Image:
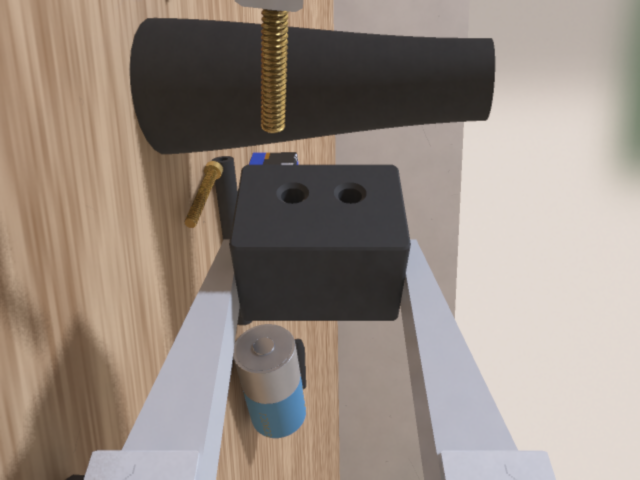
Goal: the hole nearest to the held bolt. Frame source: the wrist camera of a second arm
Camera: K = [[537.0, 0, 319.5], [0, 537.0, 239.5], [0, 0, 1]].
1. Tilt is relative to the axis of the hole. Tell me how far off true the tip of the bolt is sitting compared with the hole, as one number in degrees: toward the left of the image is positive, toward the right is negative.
4°

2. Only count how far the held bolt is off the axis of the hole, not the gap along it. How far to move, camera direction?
2.9 mm toward the camera.

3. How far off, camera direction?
2.9 mm too far from the camera.

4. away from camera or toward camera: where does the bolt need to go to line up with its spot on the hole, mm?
toward camera, 2.9 mm

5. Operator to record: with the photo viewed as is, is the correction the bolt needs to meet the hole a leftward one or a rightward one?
Rightward

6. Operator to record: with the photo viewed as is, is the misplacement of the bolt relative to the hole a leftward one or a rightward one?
Leftward
